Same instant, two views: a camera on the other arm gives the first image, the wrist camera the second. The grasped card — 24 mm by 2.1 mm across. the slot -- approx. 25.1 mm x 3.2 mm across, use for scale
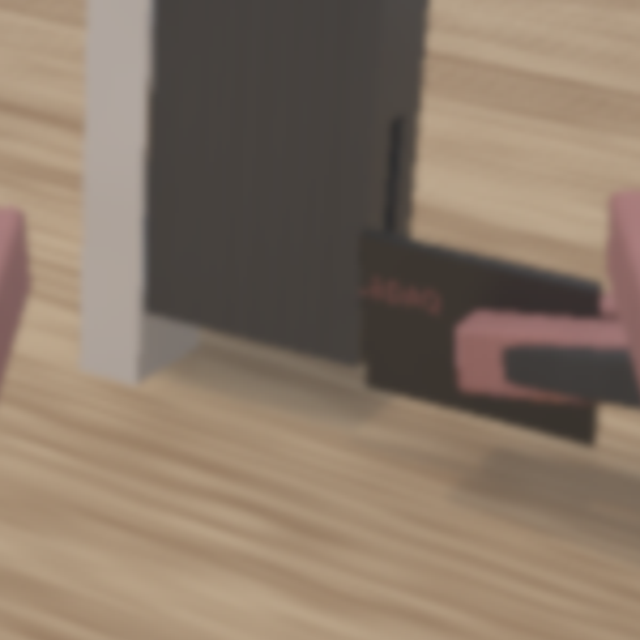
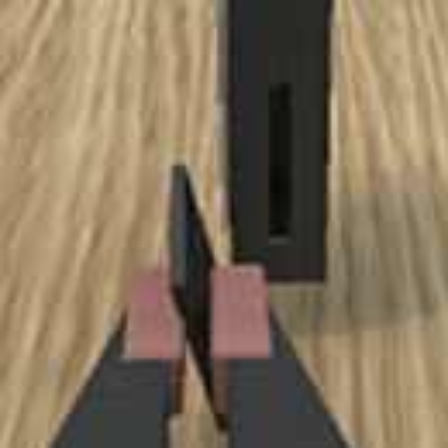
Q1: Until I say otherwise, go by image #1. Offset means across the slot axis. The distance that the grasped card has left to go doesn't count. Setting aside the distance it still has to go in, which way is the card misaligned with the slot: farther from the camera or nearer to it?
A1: Nearer
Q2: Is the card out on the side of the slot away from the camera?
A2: No
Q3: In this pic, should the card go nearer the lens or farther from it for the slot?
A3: Farther
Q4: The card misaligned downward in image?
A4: Yes
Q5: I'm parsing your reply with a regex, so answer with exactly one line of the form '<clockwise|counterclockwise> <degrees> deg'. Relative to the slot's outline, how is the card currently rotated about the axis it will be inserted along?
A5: counterclockwise 14 deg
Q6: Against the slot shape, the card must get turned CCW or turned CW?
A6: CW
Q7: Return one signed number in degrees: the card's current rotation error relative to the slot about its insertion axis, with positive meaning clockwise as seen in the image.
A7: -14
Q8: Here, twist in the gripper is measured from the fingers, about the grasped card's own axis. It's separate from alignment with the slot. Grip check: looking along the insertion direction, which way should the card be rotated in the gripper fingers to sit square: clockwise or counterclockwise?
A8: Clockwise
